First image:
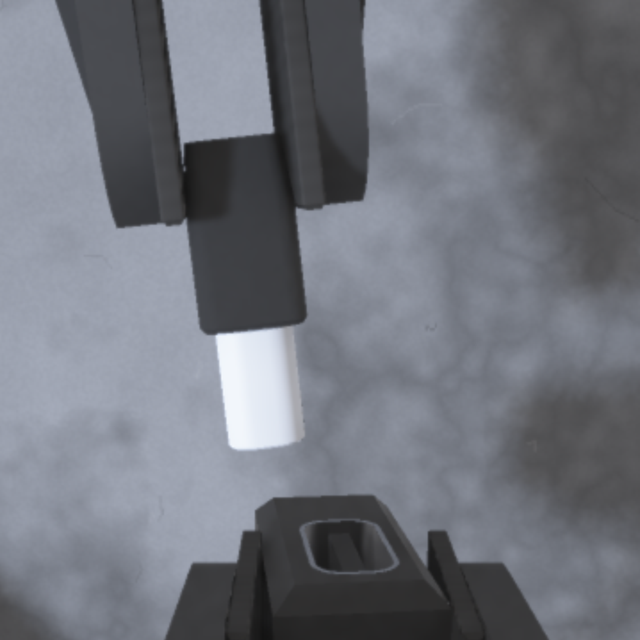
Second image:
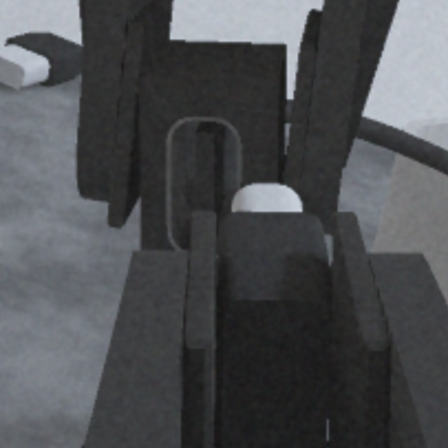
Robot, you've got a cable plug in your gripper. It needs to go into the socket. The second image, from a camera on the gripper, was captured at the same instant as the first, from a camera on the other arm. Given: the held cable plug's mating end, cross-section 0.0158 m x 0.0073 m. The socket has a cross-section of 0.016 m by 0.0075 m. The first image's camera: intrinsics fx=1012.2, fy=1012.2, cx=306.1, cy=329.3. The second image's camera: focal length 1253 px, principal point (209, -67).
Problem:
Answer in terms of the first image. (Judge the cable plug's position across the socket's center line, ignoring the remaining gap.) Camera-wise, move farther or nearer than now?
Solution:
Nearer
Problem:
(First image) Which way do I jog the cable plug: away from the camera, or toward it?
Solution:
toward
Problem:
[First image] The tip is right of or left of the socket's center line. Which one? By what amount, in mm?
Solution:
Left, 8 mm
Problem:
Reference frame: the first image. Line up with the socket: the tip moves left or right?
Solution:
Right
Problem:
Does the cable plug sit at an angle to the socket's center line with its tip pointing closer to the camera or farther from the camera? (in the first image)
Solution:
Farther
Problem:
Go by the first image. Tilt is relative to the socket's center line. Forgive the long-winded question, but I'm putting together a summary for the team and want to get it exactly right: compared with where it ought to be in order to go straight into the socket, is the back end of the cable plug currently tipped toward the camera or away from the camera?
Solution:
Toward
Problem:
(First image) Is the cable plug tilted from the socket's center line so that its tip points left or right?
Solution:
Right
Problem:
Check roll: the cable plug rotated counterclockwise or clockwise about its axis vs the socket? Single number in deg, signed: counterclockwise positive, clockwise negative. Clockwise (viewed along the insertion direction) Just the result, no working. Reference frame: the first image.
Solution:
-1
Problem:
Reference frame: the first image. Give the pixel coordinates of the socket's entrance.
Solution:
(346, 544)
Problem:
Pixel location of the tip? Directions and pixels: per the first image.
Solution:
(264, 428)
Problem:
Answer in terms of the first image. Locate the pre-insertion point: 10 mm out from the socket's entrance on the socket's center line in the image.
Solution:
(346, 446)
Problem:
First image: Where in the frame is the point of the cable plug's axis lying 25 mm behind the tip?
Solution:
(235, 179)
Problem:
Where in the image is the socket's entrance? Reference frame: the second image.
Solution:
(203, 188)
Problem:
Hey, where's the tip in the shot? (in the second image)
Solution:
(265, 255)
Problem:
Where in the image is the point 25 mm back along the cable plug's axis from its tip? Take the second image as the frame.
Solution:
(273, 373)
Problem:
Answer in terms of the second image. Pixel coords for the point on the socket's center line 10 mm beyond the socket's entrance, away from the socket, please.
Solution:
(191, 223)
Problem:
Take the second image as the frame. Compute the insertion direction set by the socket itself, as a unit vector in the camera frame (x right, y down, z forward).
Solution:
[0.12, -0.18, 0.98]
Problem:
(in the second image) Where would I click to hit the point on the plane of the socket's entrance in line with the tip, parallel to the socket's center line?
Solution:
(273, 212)
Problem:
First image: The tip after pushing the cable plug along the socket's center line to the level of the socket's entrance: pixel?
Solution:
(266, 540)
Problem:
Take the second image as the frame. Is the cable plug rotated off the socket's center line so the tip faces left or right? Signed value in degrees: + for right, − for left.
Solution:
-5
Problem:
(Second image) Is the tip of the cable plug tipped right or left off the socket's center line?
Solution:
Left
